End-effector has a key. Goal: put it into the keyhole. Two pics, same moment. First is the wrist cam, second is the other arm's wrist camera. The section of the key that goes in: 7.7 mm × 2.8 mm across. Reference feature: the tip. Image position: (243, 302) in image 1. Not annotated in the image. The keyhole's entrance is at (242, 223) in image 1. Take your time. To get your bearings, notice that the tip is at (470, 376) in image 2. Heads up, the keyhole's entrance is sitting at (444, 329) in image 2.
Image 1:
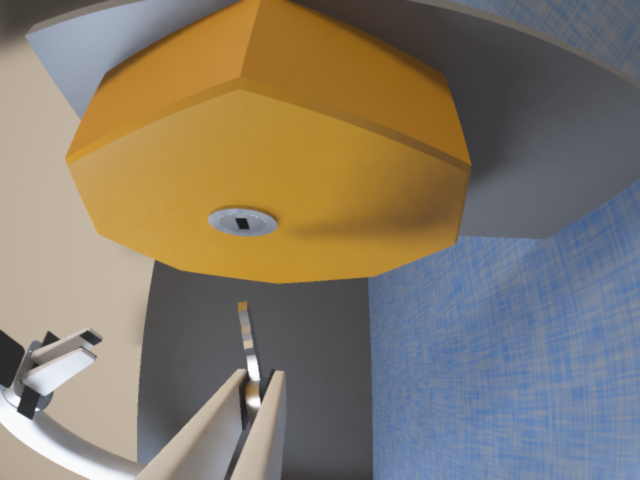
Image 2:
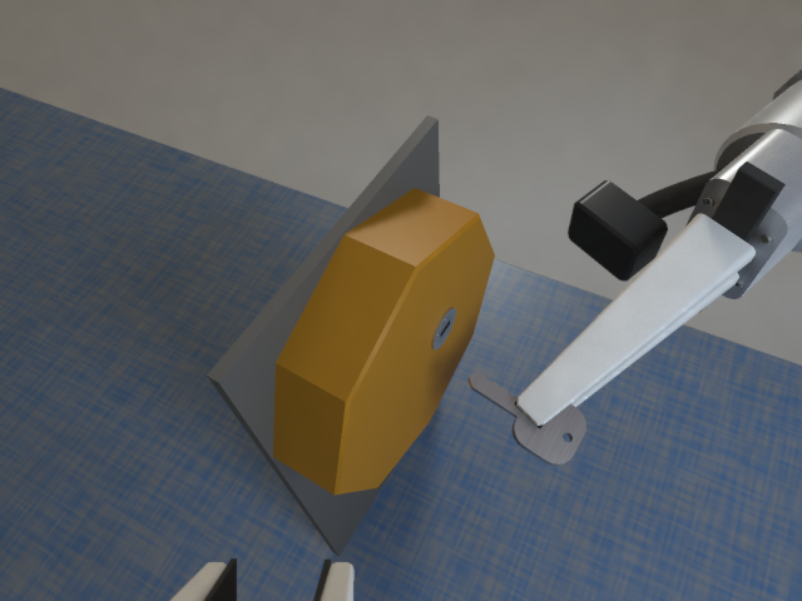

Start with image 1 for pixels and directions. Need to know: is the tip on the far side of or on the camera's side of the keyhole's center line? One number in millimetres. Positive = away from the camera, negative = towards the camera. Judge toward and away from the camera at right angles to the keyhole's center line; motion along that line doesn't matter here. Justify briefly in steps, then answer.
Image 1: tip at (243, 302), keyhole at (242, 223)
Image 2: tip at (470, 376), keyhole at (444, 329)
Let g be the gap along the axis, d the offset away from image 1's camera, and s the offset to the right in image 1
s ≈ 2.0 mm
In image 1 it looks 24.2 mm out along the axis: 0.92 g + 0.38 d = 24.2
In image 2 it looks 12.8 mm across the axis (down is positive): 0.79 d + 0.61 s = 12.8
Solving: g = 20.2 mm, d = 14.7 mm
Answer: 14.7

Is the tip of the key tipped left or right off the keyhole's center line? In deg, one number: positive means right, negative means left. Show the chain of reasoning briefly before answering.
Tip at (243, 302)
30 mm back along its center line: (260, 397)
If it were straight, that would be at (239, 398)
The difference has a component of 20.9 px right
At about 3.32 px/mm, that's 20.9 / 3.32 = 6.3 mm
Its tail end leans asin(6.3 / 30) = 12° that way, so its tip points left
Answer: -12

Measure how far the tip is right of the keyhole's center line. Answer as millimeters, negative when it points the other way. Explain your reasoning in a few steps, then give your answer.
Tip at (243, 302), keyhole at (242, 223)
Gap along the axis ≈ 20.1 mm
Pushed straight in, it lands at (247, 241)
Its miss has a component of 6.4 px right
Scale that way ≈ 3.23 px/mm
Offset = 6.4 / 3.23 = 2.0 mm
Answer: 2.0

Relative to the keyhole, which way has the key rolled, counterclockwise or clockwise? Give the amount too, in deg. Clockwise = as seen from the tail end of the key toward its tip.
counterclockwise, 4°
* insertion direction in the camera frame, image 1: [0.00, -0.94, 0.35]
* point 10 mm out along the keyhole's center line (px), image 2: (465, 338)
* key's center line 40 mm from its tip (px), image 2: (555, 431)
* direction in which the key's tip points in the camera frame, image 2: [-0.83, -0.53, 0.17]
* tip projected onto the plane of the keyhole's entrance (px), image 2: (427, 354)

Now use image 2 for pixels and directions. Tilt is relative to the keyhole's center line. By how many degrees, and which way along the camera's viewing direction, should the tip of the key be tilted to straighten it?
10° away from the camera

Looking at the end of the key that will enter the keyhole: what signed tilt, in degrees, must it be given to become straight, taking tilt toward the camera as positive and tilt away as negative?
-10°
